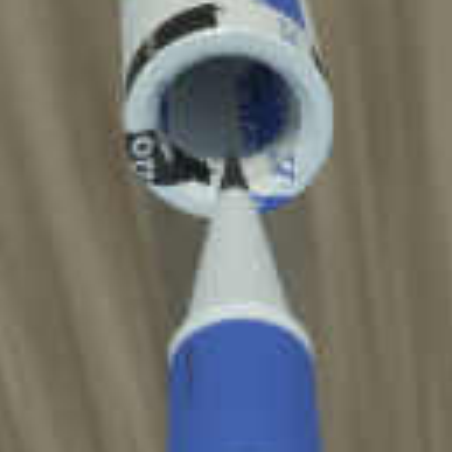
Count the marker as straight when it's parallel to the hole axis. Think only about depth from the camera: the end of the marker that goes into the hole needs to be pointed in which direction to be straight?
Away from the camera
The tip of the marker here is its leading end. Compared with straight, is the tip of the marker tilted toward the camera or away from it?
The tip is tilted 6° toward the camera.
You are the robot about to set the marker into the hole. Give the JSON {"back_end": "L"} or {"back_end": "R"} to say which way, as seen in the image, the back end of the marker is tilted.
{"back_end": "L"}
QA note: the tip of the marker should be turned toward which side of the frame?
Left
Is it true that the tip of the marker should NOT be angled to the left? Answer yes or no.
no
